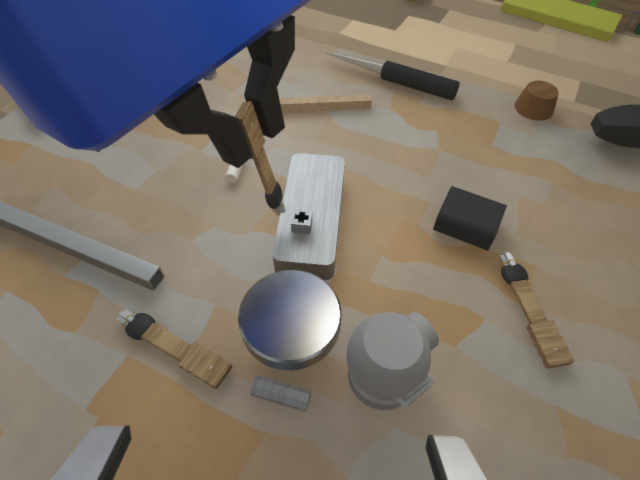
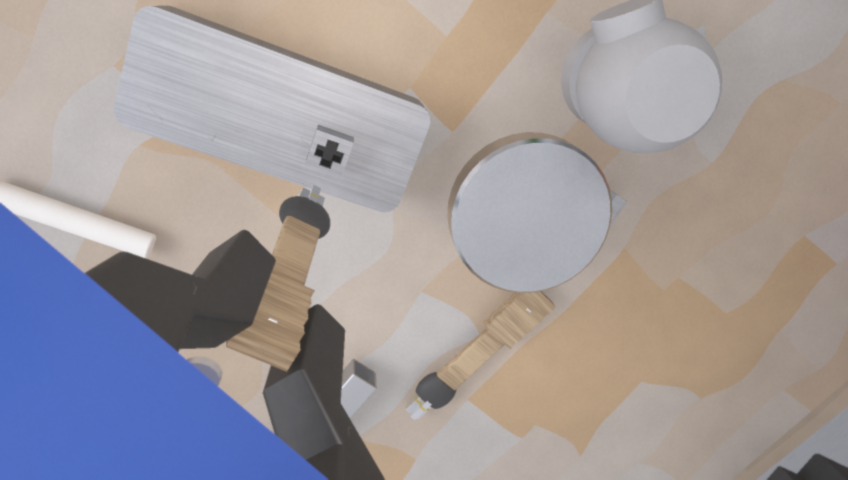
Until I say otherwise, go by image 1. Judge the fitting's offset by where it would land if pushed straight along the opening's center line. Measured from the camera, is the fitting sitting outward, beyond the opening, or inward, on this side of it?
Outward

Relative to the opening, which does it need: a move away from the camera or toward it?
toward

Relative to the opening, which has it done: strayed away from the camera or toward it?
away

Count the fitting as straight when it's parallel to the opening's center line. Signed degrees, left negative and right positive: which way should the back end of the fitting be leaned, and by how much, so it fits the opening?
+10.6°

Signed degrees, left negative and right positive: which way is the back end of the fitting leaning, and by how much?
-10.6°

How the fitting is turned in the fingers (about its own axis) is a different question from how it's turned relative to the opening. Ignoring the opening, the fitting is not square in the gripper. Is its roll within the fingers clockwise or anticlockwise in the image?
Anticlockwise

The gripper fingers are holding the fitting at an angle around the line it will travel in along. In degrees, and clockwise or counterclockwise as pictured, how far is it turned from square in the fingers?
25.1 degrees, counterclockwise

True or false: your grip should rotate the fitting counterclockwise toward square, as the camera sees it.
False

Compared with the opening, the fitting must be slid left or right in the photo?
Right

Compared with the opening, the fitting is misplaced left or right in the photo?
Left

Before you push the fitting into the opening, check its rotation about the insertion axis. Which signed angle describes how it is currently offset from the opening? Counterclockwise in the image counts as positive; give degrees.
-7.8°

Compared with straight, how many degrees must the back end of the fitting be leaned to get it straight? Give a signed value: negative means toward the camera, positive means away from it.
-4.0°
